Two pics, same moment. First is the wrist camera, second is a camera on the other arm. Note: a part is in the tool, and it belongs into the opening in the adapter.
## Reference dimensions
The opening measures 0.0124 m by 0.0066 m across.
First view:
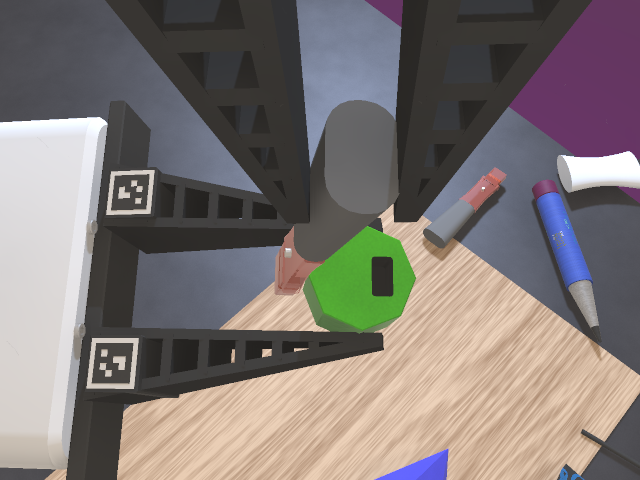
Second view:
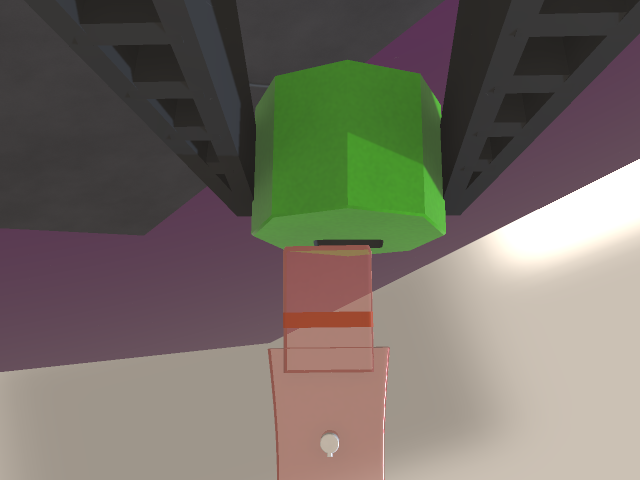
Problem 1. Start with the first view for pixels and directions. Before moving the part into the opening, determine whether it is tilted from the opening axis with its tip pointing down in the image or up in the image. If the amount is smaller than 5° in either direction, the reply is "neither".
neither
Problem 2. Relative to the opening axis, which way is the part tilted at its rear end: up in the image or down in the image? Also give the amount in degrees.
Up, 1°
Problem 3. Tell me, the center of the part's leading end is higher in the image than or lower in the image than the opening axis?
Lower
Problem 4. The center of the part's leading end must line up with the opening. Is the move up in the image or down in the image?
Up
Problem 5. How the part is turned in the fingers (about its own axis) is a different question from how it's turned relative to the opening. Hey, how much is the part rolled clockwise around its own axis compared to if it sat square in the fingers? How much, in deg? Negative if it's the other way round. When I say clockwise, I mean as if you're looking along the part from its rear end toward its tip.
1
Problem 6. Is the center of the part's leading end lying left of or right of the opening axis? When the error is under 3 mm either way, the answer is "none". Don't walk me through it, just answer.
Left
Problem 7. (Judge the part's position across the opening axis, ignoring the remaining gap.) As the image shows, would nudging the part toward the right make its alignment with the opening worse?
No
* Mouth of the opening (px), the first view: (382,276)
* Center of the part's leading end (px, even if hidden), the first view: (284,276)
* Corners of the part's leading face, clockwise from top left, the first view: (275,257), (294,258), (293,295), (274,294)
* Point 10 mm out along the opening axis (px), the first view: (388,268)
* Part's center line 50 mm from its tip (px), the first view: (318,223)
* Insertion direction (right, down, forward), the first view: [-0.08, 0.27, 0.96]
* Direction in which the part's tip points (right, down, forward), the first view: [-0.19, 0.28, 0.94]
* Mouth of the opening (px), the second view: (348,244)
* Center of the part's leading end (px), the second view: (327,248)
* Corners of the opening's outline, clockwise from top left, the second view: (312,239), (383,239), (382,248), (314,248)
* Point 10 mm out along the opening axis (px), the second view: (348,299)
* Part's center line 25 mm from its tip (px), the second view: (330,441)
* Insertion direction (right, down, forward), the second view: [0.01, -0.97, 0.25]
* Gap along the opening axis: 0.0078 m
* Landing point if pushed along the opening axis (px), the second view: (327,192)
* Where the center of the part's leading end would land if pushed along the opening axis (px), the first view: (283,281)
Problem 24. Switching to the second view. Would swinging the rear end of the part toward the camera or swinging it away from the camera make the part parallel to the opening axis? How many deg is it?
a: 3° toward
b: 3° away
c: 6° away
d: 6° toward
d
